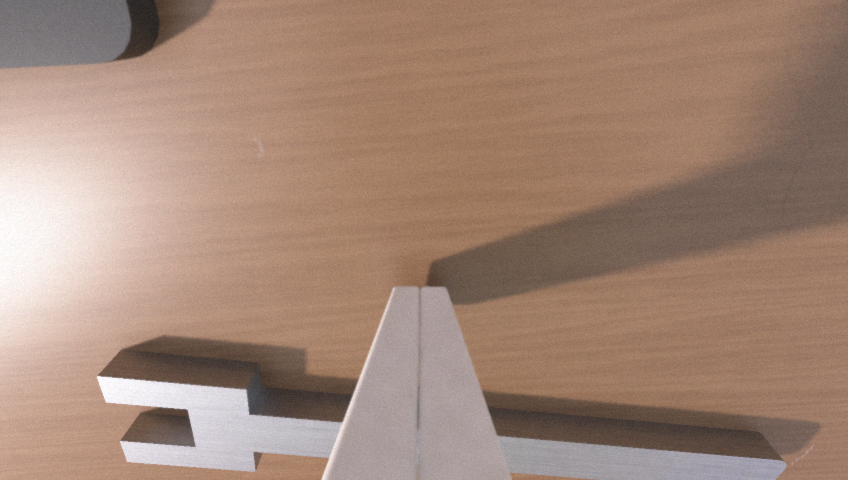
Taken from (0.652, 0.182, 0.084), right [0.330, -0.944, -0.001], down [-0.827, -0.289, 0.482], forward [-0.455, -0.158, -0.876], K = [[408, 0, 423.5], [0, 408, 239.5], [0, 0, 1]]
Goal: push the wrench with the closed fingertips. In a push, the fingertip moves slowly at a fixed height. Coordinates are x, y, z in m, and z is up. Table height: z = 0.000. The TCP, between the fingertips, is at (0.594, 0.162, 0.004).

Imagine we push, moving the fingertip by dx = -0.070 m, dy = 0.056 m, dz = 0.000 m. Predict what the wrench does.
It slides, and turns counterclockwise by about 15° (seen from above).
